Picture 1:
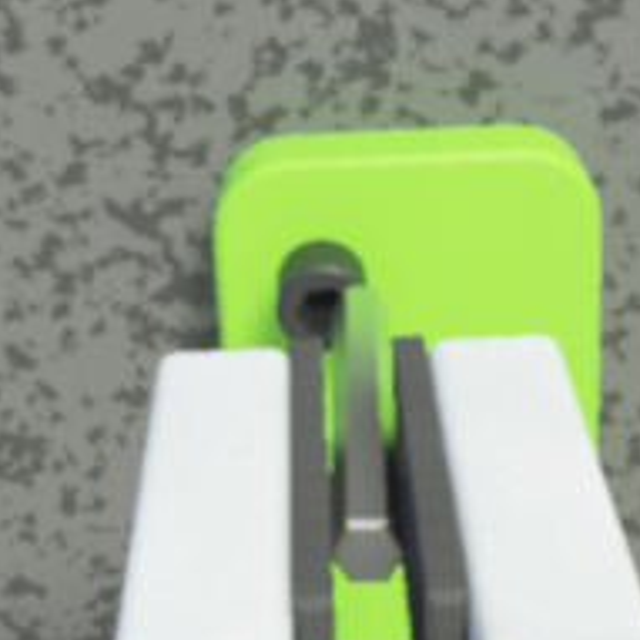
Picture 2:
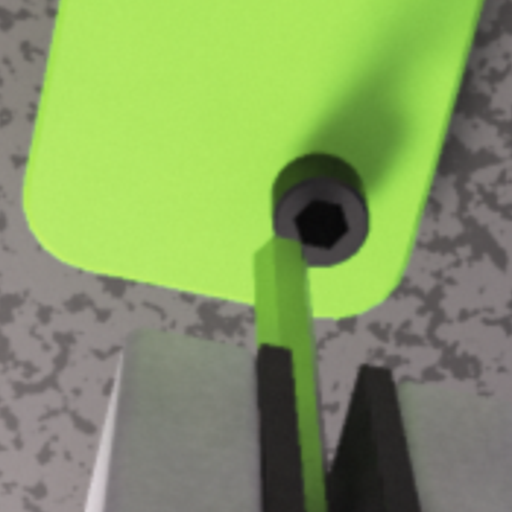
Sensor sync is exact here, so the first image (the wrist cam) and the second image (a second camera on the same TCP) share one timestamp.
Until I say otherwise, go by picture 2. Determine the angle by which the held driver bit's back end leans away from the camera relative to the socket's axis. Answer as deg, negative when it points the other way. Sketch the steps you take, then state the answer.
If it were straight, the held driver bit would be seen about 22° from end-on
It's seen about 29° from end-on
Its back end leans 29 - 22 = 7° away from the camera, so its leading end points towards the camera
Final answer: +7

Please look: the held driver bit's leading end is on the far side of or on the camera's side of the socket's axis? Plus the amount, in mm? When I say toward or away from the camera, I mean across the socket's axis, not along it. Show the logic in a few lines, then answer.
Picture 2: leading end at x=280, y=258, socket at x=321, y=224
Picture 1: leading end at x=361, y=308, socket at x=323, y=311
Let g be the gap along the axis, d the offset away from picture 2's camera, and s the offset to the right in picture 2
s ≈ -3.8 mm
In picture 2 it looks 2.3 mm out along the axis: 0.37 g + 0.93 d + 0.03 s = 2.3
In picture 1 it looks -0.1 mm out along the axis: 0.42 g - 0.85 d + 0.31 s = -0.1
Solving: g = 4.3 mm, d = 0.9 mm
Final answer: 0.9 mm to the far side

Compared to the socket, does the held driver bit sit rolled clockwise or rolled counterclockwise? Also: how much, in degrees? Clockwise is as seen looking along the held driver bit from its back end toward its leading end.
0°
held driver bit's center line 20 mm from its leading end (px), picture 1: x=363, y=395
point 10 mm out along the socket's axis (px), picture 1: x=325, y=361
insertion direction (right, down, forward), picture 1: [-0.01, -0.35, 0.94]
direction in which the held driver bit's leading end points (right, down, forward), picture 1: [0.02, -0.26, 0.97]
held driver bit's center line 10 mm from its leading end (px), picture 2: x=284, y=319
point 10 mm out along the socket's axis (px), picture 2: x=328, y=269
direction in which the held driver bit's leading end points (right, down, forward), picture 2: [-0.02, -0.45, 0.89]
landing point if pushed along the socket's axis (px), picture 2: x=278, y=238
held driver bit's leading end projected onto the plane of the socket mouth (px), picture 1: x=359, y=287

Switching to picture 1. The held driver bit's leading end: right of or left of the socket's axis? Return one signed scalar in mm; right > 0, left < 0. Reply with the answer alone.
+3.3

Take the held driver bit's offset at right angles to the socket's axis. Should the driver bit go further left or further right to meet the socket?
left
